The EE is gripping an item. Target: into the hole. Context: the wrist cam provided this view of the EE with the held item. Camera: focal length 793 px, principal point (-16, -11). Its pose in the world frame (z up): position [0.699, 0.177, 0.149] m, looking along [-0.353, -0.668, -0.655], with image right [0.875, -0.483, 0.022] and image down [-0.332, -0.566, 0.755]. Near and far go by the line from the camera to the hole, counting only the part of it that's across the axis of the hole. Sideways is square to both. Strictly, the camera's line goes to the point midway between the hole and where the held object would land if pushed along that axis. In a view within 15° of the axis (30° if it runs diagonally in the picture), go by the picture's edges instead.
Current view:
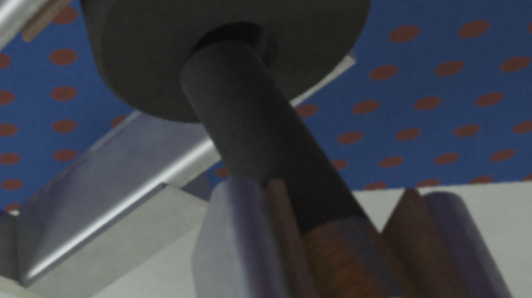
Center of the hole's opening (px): (233, 55)
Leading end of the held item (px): (216, 68)
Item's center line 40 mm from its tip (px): (337, 263)
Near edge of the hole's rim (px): (221, 29)
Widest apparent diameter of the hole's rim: 83 px
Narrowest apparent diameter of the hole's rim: 55 px
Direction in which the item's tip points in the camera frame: [-0.20, -0.62, 0.76]
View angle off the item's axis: 52°
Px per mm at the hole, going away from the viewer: 3.8
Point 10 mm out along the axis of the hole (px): (250, 95)
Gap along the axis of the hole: 3 mm
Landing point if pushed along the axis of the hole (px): (212, 56)

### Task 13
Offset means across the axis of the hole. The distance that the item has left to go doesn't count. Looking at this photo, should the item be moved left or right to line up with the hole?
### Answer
It should be moved right.

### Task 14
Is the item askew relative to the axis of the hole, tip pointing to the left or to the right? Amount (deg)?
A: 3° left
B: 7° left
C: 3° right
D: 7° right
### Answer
B

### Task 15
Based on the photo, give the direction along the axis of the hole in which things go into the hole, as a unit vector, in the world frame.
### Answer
[-0.12, -0.15, -0.98]

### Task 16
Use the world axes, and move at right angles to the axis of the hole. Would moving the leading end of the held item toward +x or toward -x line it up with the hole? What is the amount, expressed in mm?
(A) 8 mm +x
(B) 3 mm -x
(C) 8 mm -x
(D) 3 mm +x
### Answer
D

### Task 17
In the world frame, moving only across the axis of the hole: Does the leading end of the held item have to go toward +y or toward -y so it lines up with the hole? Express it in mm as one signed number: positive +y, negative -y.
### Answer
-2

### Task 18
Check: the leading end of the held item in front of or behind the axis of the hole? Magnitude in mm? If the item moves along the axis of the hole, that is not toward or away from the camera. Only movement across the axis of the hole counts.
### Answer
In front, 2 mm

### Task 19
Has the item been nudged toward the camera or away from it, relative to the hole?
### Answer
Toward it

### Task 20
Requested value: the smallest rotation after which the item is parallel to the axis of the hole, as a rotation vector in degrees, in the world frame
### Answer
[-5, -7, 2]

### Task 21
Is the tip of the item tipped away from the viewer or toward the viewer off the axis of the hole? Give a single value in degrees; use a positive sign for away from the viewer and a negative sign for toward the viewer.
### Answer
-4

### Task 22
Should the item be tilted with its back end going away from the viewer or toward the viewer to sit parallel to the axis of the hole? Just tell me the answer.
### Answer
Toward

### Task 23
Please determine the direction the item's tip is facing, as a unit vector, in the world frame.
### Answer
[-0.24, -0.06, -0.97]
